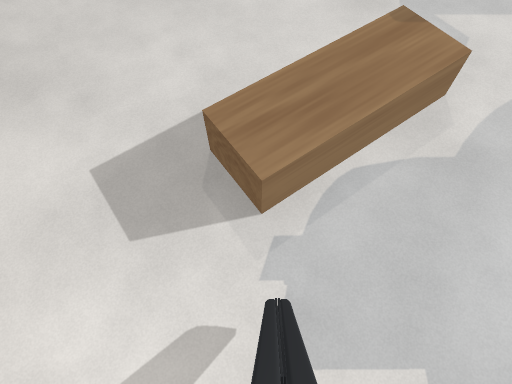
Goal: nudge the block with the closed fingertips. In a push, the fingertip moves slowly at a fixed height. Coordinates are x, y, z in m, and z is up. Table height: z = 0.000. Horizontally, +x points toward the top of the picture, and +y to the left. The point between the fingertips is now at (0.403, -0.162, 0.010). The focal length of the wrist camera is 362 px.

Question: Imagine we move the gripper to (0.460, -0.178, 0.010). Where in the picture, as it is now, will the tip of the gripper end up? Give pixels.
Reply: (314, 149)

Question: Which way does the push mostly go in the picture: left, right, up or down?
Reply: up

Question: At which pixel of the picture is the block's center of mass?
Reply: (338, 101)

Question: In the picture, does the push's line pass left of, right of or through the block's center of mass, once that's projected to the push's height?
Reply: Left of it

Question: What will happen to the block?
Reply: It slides, and turns clockwise by about 10° (seen from above).

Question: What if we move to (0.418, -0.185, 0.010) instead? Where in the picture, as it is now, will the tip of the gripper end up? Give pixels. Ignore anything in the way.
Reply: (346, 256)
